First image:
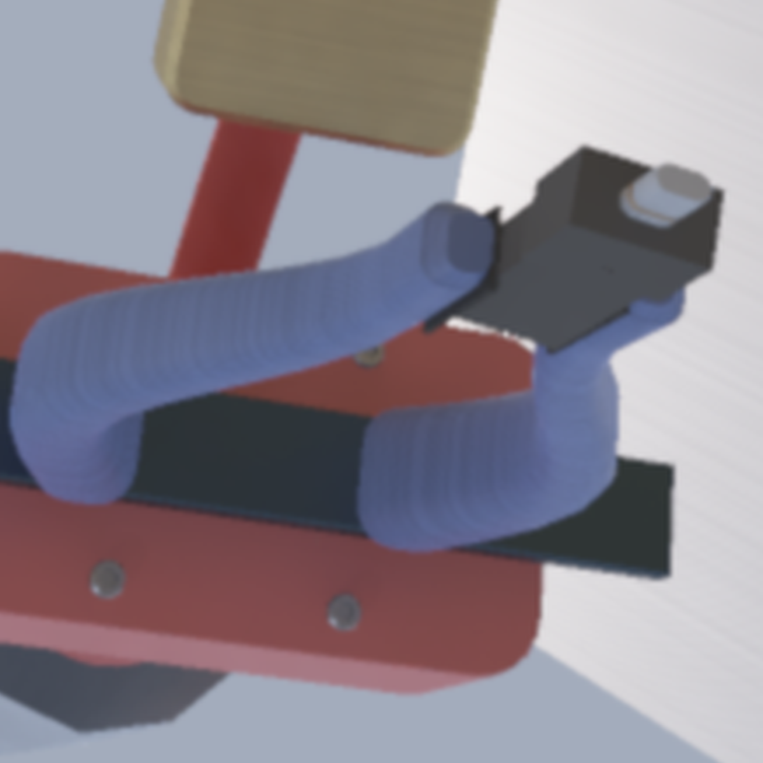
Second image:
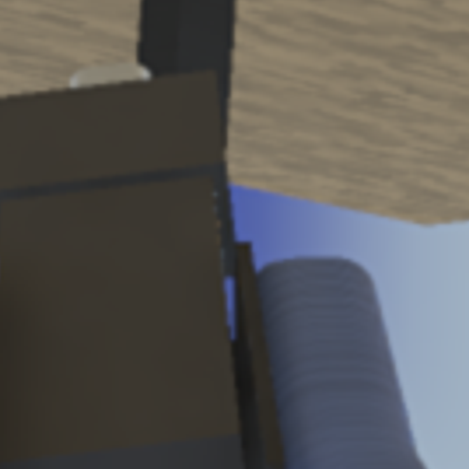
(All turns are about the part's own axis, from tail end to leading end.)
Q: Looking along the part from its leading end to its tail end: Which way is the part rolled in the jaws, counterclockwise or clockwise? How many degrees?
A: clockwise, 7°
